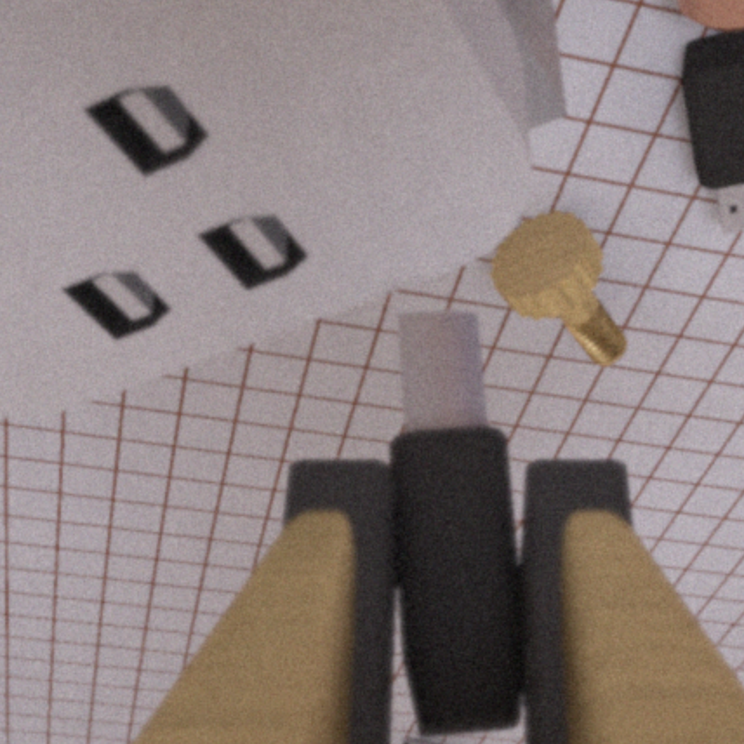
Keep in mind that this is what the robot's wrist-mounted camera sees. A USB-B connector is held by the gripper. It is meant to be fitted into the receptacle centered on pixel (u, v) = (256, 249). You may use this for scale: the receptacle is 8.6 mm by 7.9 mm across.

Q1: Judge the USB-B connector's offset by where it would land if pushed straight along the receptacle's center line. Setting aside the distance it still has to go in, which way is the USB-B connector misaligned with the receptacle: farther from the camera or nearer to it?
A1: Farther
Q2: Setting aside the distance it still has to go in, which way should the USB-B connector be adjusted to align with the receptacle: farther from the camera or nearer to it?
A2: Nearer
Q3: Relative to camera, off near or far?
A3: Far
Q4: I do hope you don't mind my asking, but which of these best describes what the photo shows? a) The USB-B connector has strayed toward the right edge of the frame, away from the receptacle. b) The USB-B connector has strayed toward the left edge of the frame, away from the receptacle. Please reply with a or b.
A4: a
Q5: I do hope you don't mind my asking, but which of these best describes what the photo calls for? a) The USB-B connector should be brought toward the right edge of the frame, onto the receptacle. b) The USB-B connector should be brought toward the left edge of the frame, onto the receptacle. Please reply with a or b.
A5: b
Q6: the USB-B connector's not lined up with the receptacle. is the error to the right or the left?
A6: to the right
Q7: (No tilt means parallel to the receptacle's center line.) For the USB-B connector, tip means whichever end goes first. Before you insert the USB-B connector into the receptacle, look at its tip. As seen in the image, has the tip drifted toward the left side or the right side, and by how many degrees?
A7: The left side, 5 degrees
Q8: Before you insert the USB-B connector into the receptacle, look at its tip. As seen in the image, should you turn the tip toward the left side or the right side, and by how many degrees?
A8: The right side, 5 degrees
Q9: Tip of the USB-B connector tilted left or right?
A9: Left
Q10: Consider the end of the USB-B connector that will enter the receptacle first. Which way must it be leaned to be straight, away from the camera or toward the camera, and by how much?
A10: Away from the camera, 19°
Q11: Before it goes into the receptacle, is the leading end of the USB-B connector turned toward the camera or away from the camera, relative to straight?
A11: toward
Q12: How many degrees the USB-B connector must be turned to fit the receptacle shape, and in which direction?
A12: 26° counterclockwise
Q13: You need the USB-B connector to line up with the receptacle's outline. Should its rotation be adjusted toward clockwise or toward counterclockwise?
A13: It should be adjusted toward counterclockwise.
